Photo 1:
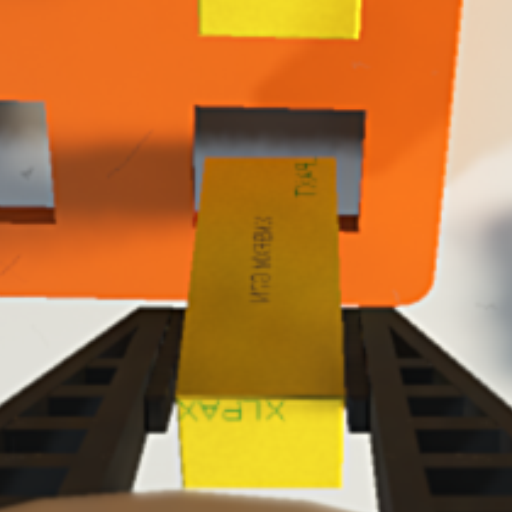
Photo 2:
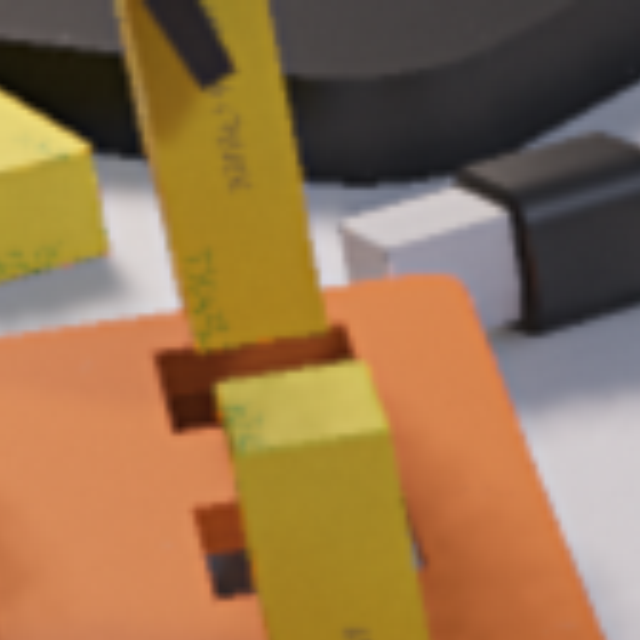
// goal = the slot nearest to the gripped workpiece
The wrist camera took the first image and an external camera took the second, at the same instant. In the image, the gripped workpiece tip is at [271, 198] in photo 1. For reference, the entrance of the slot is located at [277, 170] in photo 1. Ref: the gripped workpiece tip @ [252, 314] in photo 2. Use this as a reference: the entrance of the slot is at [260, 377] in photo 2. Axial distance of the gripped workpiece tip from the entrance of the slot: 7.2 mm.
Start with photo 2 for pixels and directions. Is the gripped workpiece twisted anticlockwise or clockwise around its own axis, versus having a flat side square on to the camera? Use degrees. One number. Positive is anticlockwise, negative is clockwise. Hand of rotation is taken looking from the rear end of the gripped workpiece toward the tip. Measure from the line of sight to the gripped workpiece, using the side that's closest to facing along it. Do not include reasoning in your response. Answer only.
4

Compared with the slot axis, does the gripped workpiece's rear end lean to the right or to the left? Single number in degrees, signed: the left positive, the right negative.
0

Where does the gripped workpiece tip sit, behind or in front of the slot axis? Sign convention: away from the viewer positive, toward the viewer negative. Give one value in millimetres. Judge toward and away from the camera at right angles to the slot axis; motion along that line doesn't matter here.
-0.8

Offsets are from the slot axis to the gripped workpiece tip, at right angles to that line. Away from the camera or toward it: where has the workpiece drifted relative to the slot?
Toward it
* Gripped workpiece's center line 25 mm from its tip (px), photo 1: [267, 297]
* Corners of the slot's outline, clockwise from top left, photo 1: [190, 105], [366, 109], [359, 232], [192, 228]
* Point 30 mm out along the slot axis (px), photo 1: [273, 285]
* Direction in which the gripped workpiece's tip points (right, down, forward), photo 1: [0.00, -0.58, 0.81]
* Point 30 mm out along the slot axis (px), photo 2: [205, 102]
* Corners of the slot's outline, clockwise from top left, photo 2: [151, 351], [344, 322], [372, 403], [172, 434]
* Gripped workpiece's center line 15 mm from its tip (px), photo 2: [225, 177]
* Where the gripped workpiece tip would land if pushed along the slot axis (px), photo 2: [265, 379]
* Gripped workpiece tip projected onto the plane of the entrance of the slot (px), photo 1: [272, 173]

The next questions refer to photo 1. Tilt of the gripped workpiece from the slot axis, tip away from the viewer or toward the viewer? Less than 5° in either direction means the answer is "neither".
neither
